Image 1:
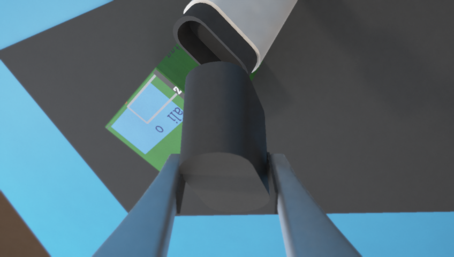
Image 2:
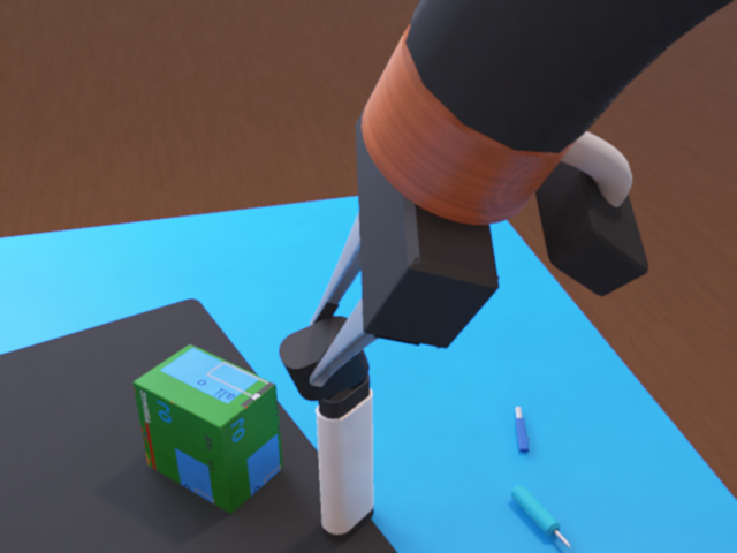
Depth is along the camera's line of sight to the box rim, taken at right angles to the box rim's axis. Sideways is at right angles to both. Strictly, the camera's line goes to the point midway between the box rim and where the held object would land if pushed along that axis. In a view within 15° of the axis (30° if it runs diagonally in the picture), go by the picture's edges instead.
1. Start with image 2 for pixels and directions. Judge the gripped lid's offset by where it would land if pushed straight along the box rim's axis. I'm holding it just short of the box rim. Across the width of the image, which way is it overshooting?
To the left.
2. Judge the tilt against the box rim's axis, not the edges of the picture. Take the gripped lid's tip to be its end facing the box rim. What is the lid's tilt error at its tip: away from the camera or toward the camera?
The tip is off by 21° away from the camera.
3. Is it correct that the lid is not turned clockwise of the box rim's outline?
No
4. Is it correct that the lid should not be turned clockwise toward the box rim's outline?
Yes
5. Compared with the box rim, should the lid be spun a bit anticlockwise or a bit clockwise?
anticlockwise
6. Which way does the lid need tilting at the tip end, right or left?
Left
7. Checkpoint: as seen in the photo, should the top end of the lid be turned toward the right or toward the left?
right
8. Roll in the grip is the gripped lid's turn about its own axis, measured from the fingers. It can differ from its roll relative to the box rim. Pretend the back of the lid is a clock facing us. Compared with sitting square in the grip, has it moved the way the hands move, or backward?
It has moved backward, 18°.
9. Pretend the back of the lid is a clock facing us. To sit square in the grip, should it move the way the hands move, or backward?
It should move the way the hands move, 18°.
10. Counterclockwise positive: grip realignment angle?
-18°
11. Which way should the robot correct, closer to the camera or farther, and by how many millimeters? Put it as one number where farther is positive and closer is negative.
+13.1 mm
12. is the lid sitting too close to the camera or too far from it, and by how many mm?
too close to the camera, 13.1 mm
